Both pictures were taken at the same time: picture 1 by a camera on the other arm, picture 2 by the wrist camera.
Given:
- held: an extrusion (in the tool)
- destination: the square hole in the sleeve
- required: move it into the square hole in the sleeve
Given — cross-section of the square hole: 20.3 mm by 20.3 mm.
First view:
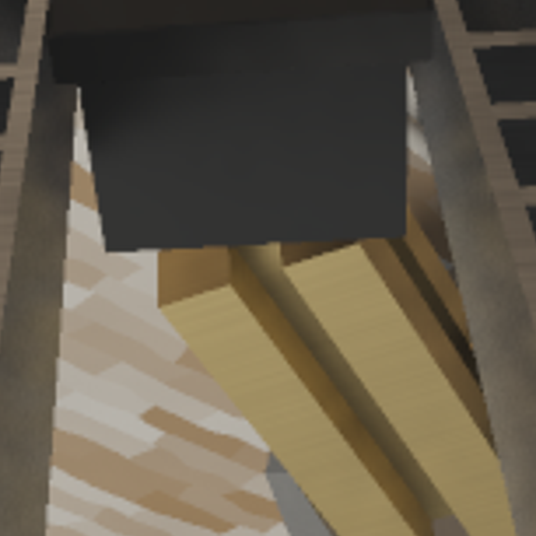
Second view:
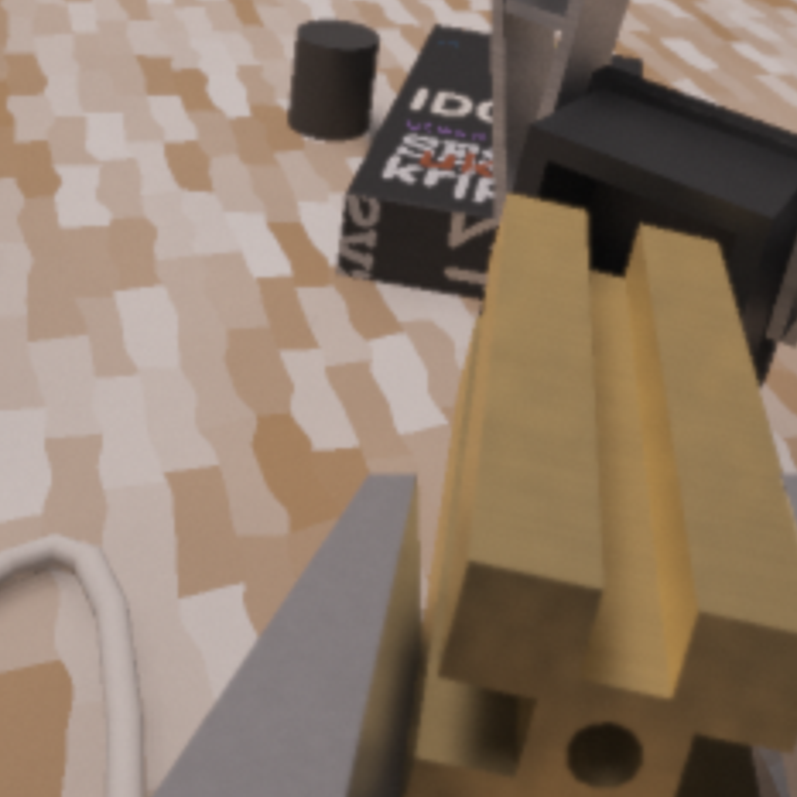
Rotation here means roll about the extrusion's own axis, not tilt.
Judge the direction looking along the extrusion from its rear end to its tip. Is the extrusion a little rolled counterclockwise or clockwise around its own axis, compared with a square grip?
clockwise
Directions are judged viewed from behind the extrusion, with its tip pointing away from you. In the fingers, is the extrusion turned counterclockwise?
no
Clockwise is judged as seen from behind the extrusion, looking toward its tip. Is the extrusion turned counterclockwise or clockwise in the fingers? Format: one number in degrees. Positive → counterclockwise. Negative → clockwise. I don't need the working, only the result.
-14
